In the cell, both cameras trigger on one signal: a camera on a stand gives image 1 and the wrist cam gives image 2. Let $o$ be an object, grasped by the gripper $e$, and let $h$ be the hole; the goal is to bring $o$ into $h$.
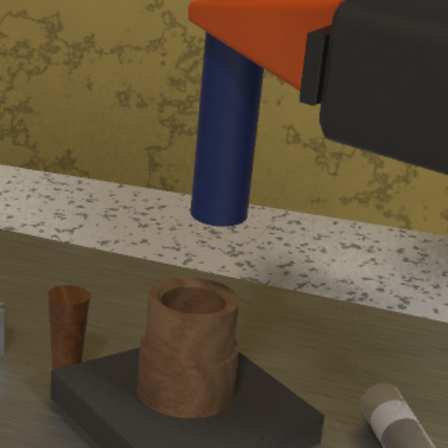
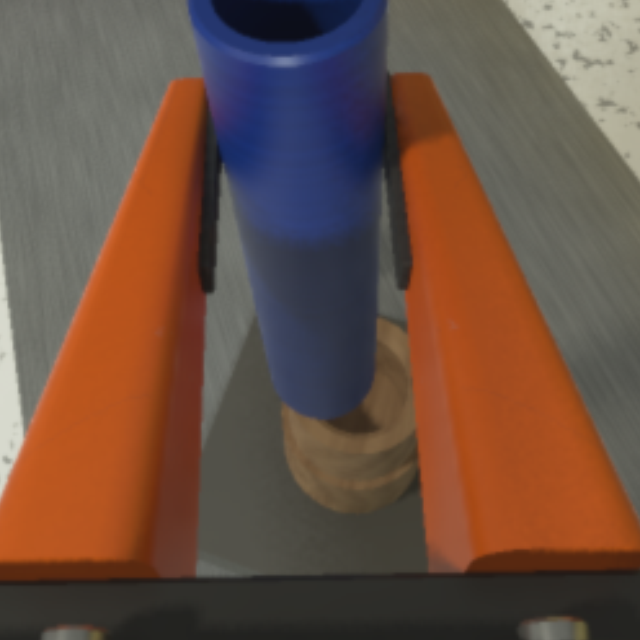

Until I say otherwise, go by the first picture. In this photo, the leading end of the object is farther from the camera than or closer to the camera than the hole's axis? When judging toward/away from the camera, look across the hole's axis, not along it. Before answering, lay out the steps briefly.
The first picture: lower end at (218, 213), hole at (193, 297)
The second picture: lower end at (322, 365), hole at (357, 379)
Let g be the gap along the axis, d the offset away from the first picture's camera, and s the offset to the right in the first picture
s ≈ 6.8 mm
In the first picture it looks 32.1 mm out along the axis: 0.89 g + 0.45 d = 32.1
In the second picture it looks -7.5 mm across the axis (right is positive): 0.74 d + 0.68 s = -7.5
Solving: g = 44.4 mm, d = -16.4 mm
So: Closer

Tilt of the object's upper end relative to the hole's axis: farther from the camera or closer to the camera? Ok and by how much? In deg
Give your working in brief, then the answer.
If it were straight, the object would be seen about 67° from end-on
It's seen about 64° from end-on
Its upper end leans 67 - 64 = 3° closer to the camera, so its lower end points farther from the camera
So: Closer, 3°

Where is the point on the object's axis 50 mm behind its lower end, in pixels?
(231, 86)

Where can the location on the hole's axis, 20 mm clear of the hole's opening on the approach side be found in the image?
(197, 252)

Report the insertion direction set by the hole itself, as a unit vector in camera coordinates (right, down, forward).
[-0.04, 0.86, 0.51]

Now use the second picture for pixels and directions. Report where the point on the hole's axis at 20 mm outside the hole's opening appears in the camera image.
(361, 346)

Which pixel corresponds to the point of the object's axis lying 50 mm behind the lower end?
(311, 245)

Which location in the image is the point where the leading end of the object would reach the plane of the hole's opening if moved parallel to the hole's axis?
(321, 439)

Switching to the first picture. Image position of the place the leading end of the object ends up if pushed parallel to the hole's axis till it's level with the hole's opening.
(208, 317)

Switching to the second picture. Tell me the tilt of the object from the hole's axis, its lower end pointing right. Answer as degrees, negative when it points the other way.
+2
